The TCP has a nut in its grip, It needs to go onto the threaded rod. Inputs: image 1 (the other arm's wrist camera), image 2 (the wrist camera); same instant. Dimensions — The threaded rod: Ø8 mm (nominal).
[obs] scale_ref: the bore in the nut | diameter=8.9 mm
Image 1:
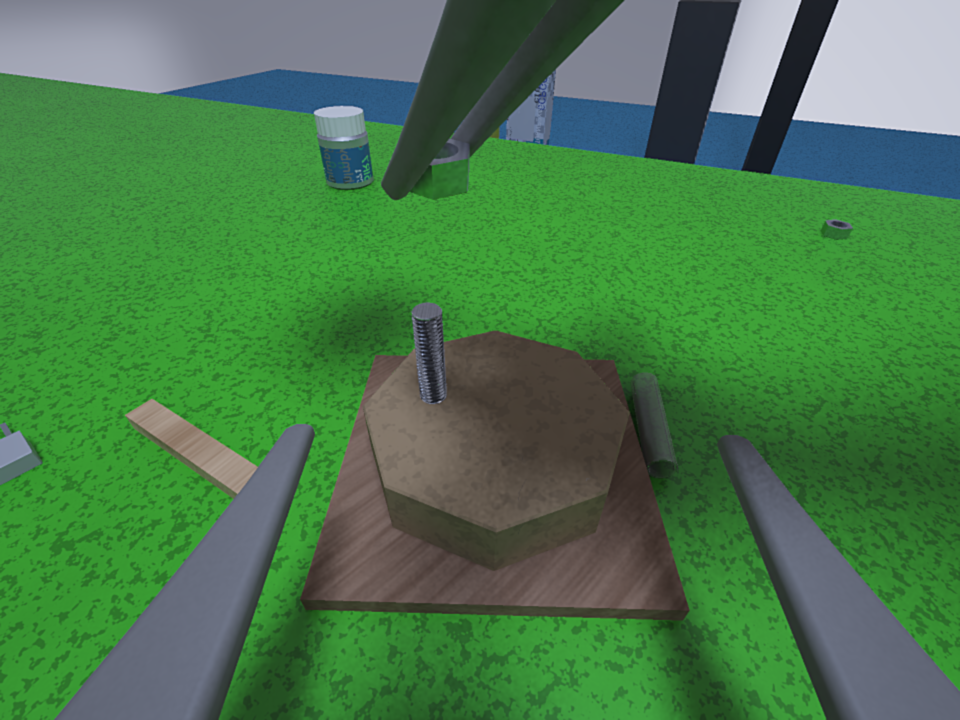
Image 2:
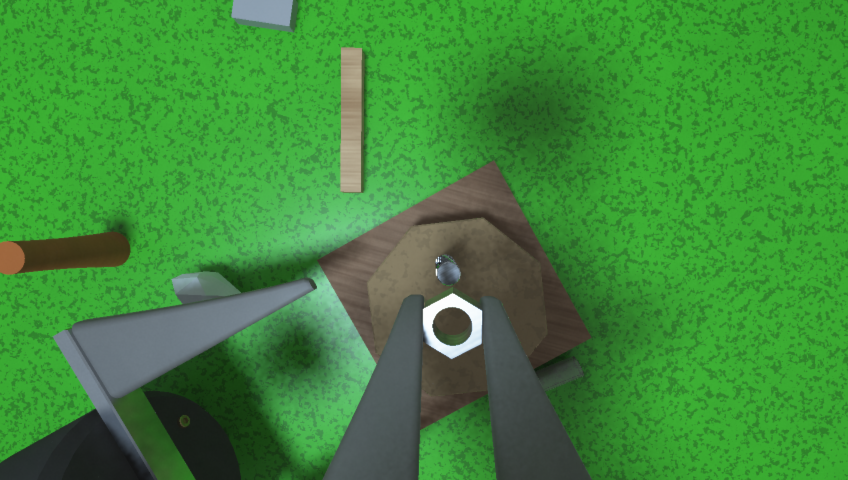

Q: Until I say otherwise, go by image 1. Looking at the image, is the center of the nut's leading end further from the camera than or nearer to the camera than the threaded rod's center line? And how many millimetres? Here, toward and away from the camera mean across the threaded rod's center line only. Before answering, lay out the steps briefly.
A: Leading end at (436, 183), threaded rod at (426, 310)
Gap along the axis ≈ 33.2 mm
Pushed straight on, it lands at (443, 318)
Its miss has a component of 9.1 px nearer to the camera
Scale that way ≈ 2.24 px/mm
Offset = 9.1 / 2.24 = 4.1 mm
Final answer: nearer, 4.1 mm

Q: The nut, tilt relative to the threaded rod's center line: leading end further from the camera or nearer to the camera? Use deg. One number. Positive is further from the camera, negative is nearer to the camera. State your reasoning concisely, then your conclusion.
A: If it were straight, the nut would be seen about 71° from end-on
It's seen about 66° from end-on
Its tail end leans 71 - 66 = 5° nearer to the camera, so its leading end points further from the camera
Final answer: 5

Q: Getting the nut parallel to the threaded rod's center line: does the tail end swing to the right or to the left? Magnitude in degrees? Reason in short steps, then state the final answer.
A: Leading end at (436, 183)
10 mm back along its center line: (434, 132)
If it were straight, that would be at (434, 130)
The difference has a component of 0.4 px to the right
At about 5.3 px/mm, that's 0.4 / 5.3 = 0.1 mm
Its tail end leans asin(0.1 / 10) = 1° that way, so its leading end points to the left
Final answer: left, 1°
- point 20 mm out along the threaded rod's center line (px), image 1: (420, 236)
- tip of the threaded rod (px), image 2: (448, 274)
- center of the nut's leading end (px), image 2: (452, 317)
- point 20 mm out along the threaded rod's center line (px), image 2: (452, 283)
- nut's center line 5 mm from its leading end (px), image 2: (452, 323)
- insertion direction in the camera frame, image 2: [0.02, -0.04, 1.00]
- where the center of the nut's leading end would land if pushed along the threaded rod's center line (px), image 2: (446, 291)
